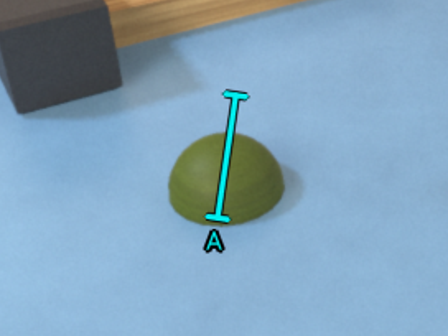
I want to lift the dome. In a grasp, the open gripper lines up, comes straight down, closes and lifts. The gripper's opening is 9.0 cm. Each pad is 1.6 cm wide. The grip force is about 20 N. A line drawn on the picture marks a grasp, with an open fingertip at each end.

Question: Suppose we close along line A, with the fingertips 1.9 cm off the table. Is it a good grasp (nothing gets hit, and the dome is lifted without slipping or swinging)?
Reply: No
